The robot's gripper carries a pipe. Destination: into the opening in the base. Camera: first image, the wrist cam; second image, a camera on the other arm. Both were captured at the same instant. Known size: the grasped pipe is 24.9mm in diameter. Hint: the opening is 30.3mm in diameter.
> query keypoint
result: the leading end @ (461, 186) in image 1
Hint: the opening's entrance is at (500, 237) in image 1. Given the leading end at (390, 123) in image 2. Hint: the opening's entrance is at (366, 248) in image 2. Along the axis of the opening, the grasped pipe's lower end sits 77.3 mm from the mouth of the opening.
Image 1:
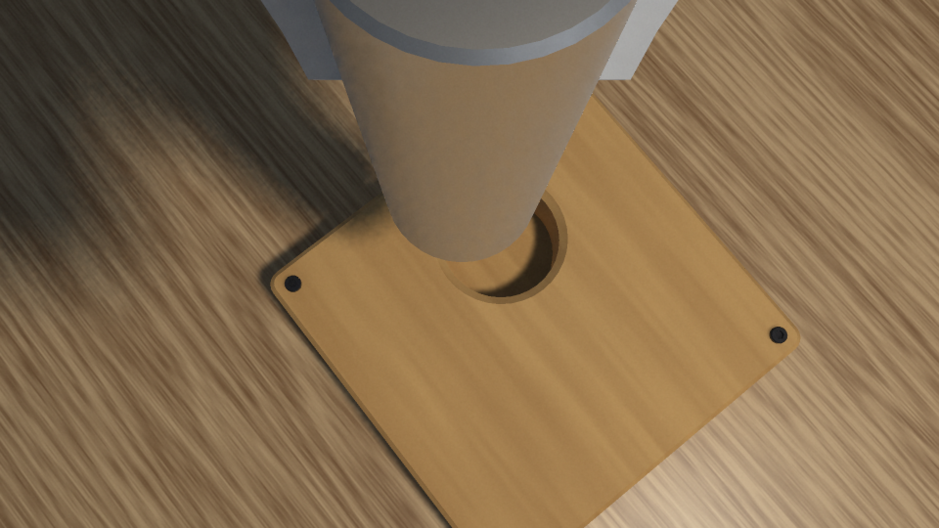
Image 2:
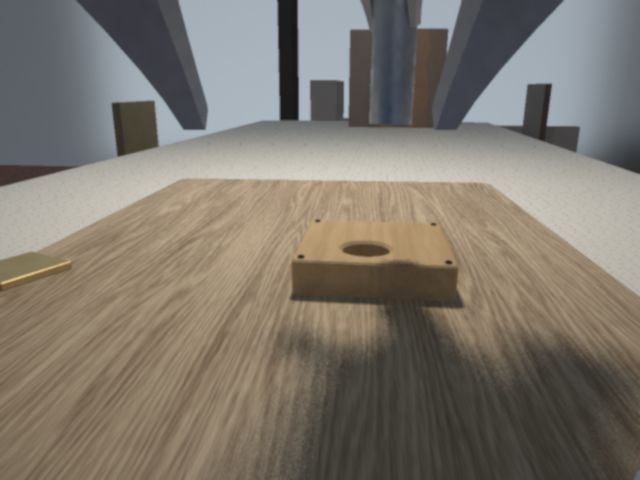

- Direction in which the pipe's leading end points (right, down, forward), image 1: [-0.02, 0.14, 0.99]
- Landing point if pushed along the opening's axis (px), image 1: (464, 268)
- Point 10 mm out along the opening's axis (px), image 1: (502, 228)
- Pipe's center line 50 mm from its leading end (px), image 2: (394, 33)
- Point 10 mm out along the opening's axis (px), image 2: (366, 233)
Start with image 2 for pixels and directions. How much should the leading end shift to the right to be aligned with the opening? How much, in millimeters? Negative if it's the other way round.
-12
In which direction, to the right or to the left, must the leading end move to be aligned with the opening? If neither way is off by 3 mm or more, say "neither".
Left
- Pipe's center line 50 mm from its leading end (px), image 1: (468, 75)
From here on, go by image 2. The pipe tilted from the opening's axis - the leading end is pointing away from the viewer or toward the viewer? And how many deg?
Toward, 2°
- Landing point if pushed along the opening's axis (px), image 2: (385, 248)
